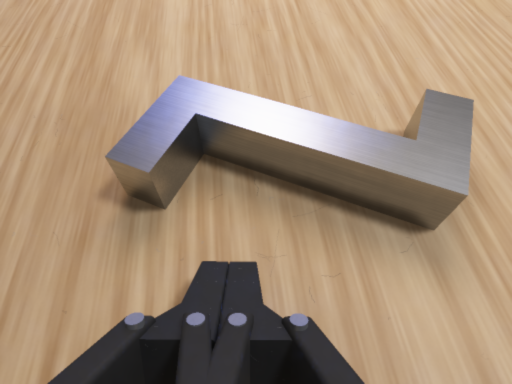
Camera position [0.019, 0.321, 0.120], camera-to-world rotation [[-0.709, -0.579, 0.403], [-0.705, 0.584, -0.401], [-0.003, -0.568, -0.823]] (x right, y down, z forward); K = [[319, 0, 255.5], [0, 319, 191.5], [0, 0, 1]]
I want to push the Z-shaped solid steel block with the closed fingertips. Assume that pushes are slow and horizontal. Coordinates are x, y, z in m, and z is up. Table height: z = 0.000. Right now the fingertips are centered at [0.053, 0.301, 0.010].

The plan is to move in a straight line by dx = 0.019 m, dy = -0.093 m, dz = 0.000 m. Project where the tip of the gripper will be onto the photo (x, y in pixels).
[341, 122]

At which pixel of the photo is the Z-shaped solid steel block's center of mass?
[298, 147]

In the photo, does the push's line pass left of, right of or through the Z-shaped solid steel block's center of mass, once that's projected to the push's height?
Right of it

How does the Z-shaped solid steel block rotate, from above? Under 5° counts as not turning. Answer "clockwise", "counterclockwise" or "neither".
counterclockwise
